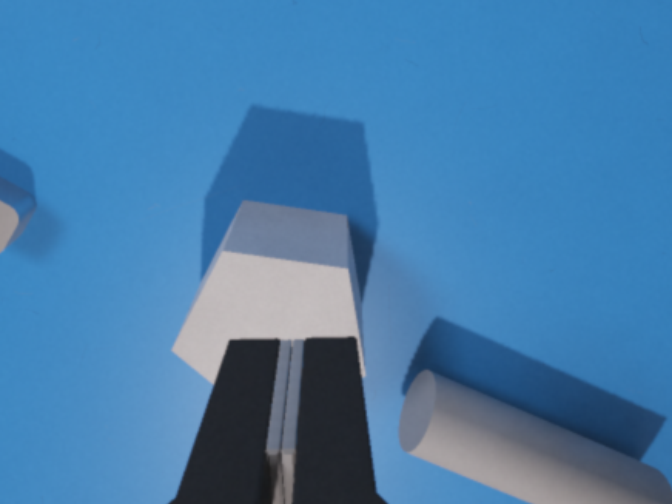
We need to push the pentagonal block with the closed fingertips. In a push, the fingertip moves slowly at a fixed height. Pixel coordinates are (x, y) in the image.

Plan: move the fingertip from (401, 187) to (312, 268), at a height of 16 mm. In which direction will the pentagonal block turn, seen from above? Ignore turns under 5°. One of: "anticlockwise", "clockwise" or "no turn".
no turn
